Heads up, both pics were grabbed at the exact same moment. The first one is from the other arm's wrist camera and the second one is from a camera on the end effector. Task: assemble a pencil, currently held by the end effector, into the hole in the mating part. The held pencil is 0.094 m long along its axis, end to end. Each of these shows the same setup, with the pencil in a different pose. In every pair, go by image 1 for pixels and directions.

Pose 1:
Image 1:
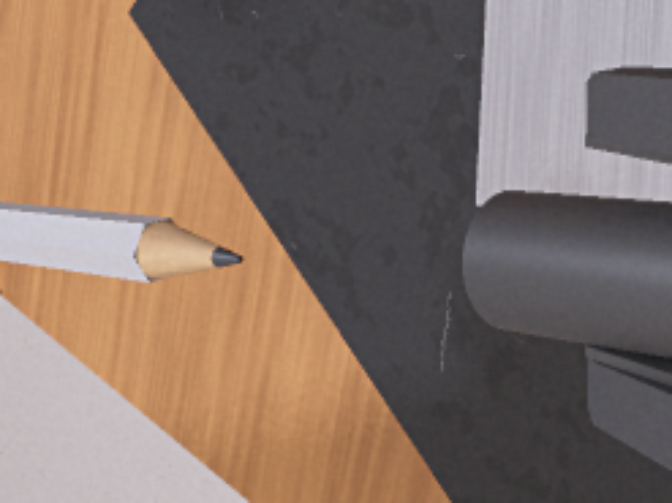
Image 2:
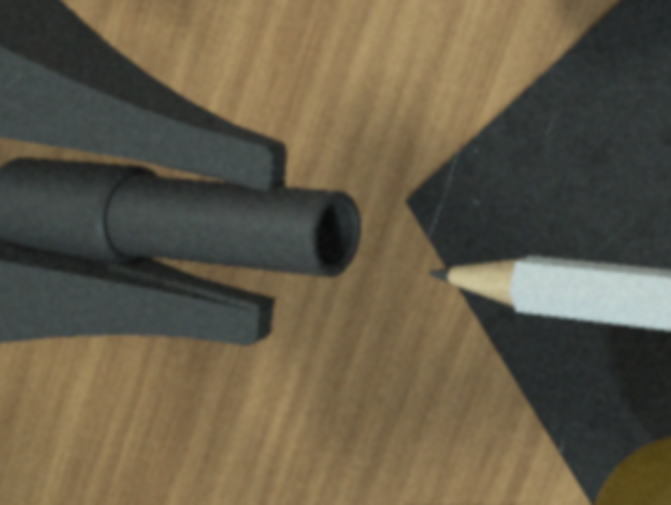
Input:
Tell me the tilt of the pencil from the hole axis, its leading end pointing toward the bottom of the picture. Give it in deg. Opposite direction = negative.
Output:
-1
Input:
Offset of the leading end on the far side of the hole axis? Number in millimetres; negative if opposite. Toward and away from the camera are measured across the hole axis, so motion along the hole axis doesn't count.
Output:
-13.3
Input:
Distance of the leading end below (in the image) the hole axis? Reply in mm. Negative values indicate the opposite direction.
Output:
3.5
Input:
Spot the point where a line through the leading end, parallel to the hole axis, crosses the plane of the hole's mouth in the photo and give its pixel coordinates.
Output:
(403, 283)

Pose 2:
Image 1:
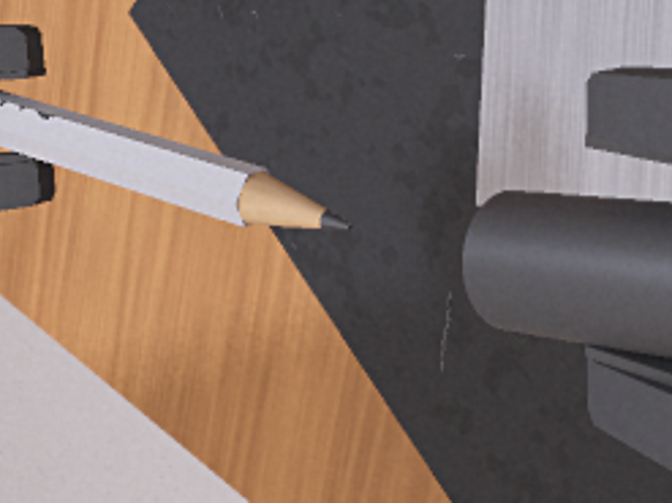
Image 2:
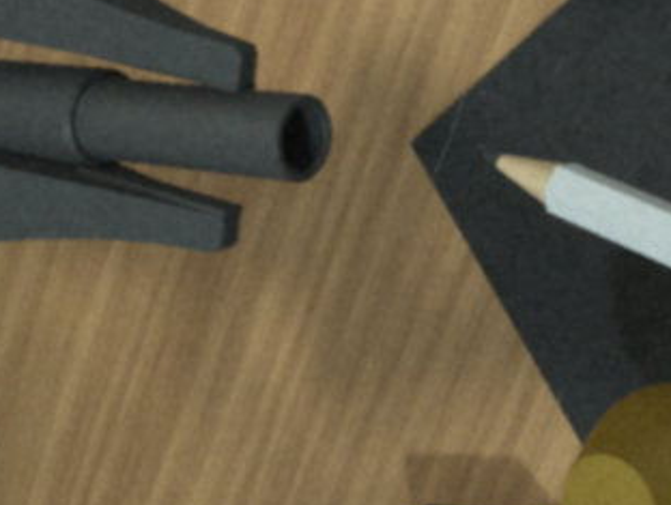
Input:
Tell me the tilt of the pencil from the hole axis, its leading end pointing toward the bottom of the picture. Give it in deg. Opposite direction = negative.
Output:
9
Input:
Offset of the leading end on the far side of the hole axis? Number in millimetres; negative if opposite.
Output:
3.8
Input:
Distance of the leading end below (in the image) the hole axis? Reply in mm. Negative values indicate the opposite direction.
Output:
-1.4
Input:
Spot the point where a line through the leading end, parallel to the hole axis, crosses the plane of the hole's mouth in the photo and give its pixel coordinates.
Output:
(534, 247)

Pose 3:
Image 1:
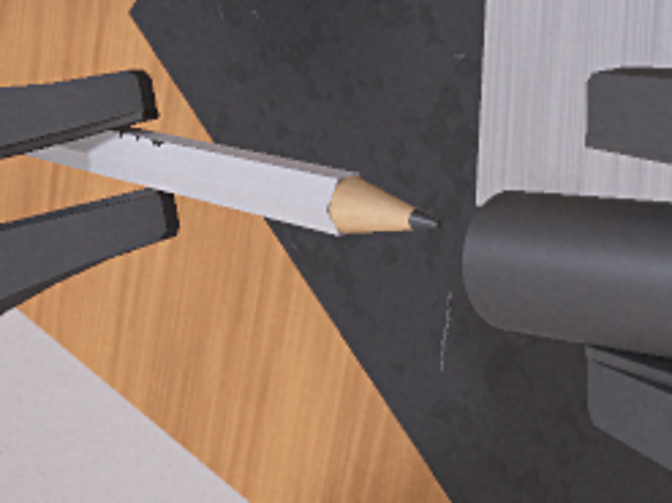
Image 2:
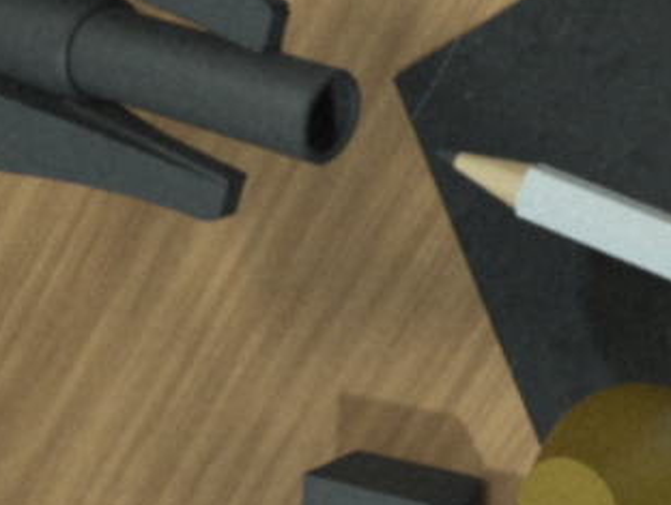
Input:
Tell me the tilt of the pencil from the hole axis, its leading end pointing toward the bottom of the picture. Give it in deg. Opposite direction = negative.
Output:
5
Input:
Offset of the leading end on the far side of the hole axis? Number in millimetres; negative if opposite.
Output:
3.8
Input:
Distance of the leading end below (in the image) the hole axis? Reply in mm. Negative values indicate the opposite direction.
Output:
-2.6
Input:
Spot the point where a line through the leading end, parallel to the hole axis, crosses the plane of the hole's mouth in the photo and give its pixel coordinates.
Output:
(535, 234)

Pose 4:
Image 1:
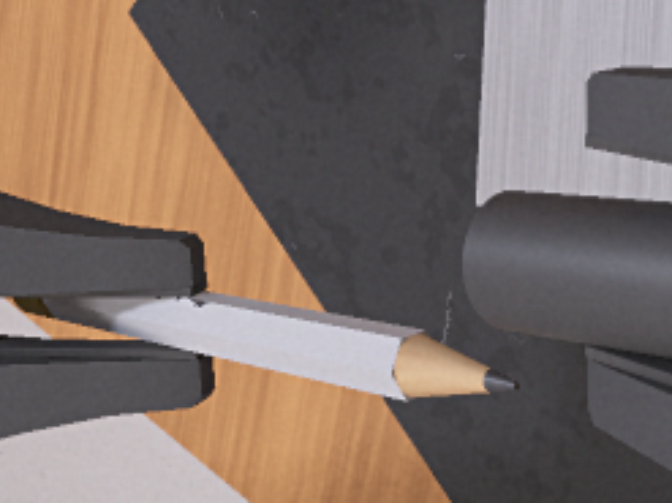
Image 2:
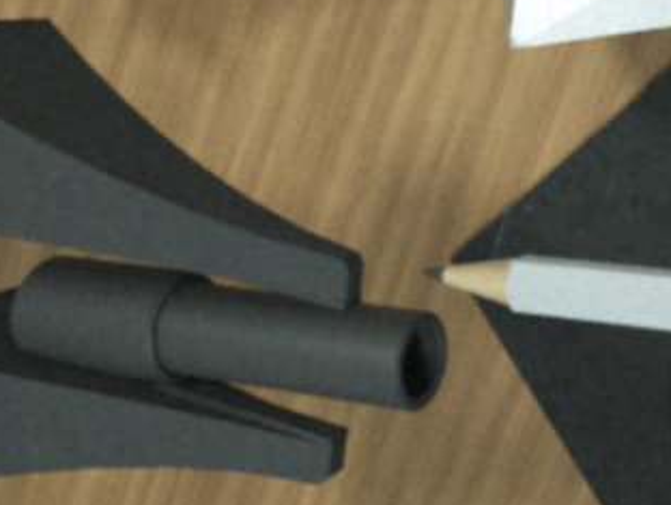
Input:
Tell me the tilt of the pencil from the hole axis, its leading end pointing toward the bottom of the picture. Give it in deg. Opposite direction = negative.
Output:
0
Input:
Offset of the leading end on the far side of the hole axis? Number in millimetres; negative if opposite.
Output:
3.6
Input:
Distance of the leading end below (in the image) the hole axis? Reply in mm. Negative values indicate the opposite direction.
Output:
11.5
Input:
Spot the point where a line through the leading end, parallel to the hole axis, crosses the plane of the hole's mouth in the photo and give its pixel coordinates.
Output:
(518, 386)

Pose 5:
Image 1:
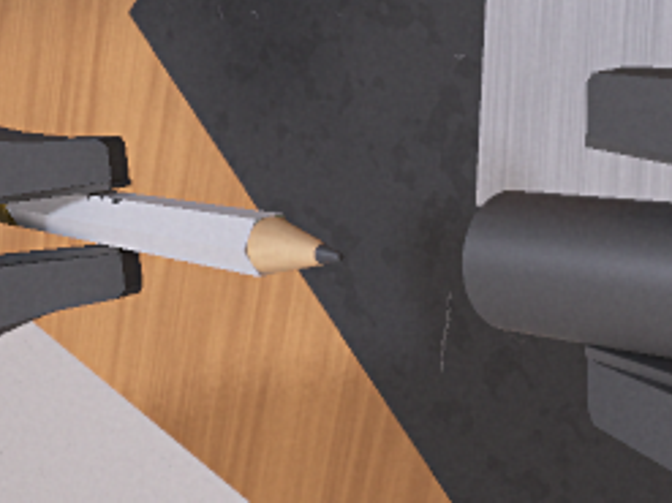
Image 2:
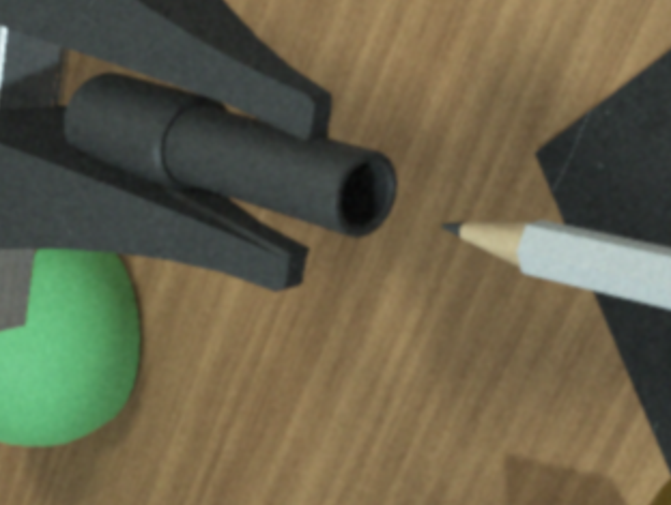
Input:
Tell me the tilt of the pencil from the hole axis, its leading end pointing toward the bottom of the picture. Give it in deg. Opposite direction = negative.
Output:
1
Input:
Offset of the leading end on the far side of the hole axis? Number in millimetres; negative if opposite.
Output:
-4.4
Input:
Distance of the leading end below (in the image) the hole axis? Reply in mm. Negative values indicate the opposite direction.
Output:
1.9
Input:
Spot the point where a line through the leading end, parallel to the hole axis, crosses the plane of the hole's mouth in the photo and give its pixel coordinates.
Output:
(473, 274)
